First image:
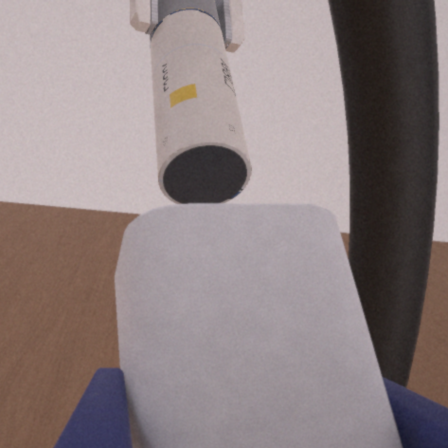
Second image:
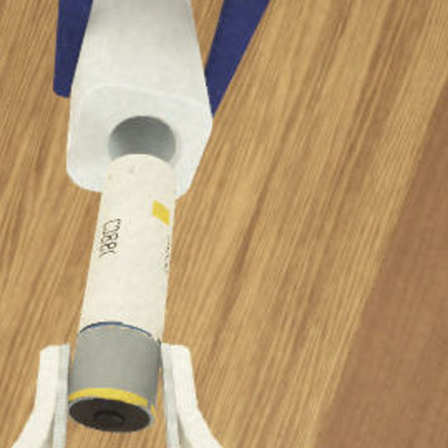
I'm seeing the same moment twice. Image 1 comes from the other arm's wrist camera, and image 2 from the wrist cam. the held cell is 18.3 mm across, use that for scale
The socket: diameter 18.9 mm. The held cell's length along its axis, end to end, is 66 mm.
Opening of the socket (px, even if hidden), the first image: (207, 251)
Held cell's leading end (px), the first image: (204, 178)
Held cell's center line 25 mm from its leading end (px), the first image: (193, 101)
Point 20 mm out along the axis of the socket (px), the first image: (194, 163)
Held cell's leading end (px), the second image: (141, 179)
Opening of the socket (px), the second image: (141, 149)
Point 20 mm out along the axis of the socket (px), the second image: (144, 196)
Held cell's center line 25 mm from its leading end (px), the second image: (130, 257)
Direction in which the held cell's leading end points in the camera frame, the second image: [0.11, -0.83, 0.54]
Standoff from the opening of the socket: 15 mm
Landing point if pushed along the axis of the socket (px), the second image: (139, 143)
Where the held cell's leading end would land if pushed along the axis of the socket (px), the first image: (215, 247)
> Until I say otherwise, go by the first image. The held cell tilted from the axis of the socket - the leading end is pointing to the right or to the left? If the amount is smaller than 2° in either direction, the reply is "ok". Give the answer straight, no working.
ok
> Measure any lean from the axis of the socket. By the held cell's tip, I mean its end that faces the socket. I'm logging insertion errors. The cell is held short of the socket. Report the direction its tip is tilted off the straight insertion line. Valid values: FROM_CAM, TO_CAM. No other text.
TO_CAM
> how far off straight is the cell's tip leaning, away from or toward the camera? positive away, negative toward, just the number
-12°
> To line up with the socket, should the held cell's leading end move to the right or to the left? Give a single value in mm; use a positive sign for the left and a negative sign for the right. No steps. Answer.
2
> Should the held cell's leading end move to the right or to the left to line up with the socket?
Left
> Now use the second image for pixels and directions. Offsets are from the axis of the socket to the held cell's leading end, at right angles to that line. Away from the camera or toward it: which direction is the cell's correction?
Away from the camera.
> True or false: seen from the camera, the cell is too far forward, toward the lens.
True
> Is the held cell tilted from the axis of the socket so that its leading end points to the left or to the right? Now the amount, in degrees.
8° right
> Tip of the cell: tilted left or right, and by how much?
Right by 8°
